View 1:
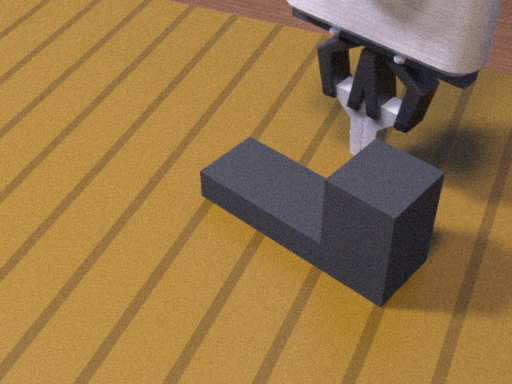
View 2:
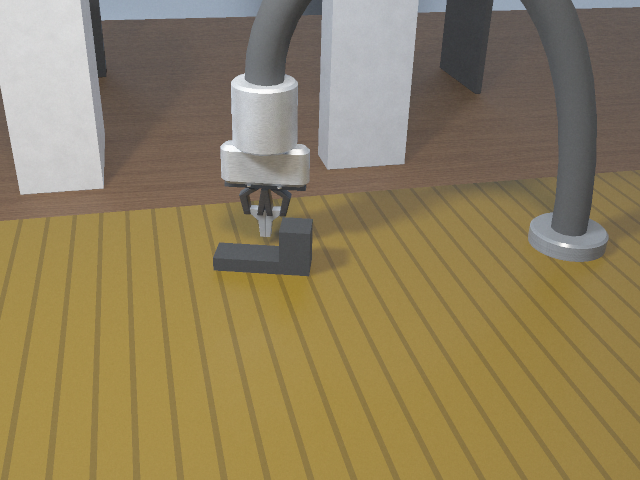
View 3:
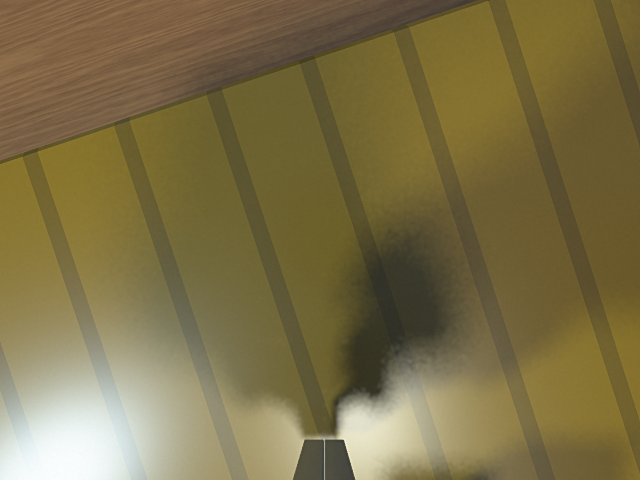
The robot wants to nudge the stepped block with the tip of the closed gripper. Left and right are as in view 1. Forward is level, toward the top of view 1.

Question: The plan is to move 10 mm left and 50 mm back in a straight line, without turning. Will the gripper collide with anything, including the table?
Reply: Yes.
